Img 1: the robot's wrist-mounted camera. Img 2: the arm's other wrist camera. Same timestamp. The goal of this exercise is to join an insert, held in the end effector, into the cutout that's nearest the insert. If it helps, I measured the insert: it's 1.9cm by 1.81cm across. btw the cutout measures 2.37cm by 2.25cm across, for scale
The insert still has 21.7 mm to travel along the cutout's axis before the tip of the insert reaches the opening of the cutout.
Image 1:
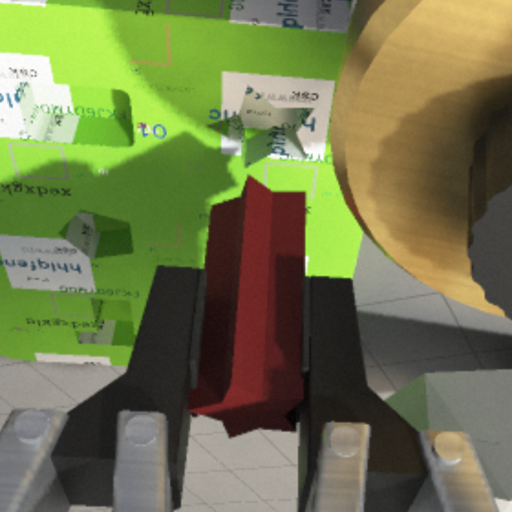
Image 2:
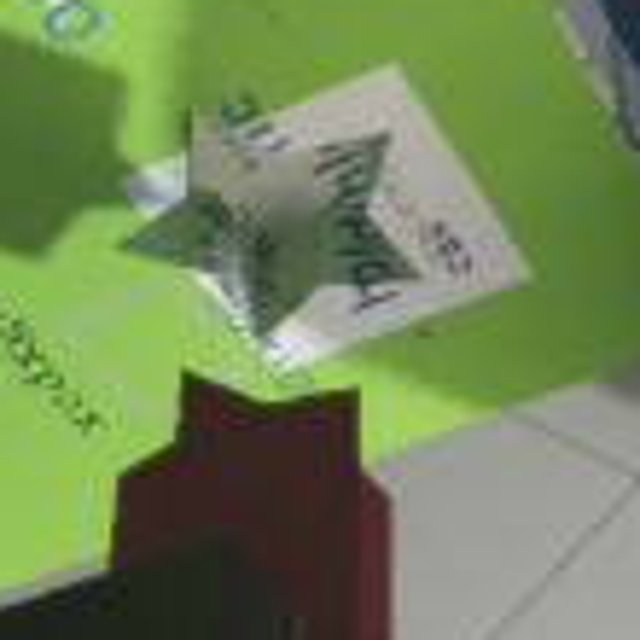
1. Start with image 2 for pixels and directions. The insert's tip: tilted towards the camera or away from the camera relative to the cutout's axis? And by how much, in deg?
0°
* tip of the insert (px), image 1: (262, 208)
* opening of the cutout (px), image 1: (264, 130)
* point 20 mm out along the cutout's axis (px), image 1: (259, 199)
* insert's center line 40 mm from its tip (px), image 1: (251, 391)
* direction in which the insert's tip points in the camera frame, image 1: [0.01, -0.78, 0.62]
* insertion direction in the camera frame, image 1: [0.01, -0.78, 0.63]
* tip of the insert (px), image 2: (260, 457)
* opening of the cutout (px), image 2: (274, 226)
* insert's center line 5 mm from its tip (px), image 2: (257, 514)
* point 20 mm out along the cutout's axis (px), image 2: (264, 429)
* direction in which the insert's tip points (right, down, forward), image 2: [0.00, -0.79, 0.62]
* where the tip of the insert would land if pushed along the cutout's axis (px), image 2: (270, 236)
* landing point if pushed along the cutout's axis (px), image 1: (267, 133)
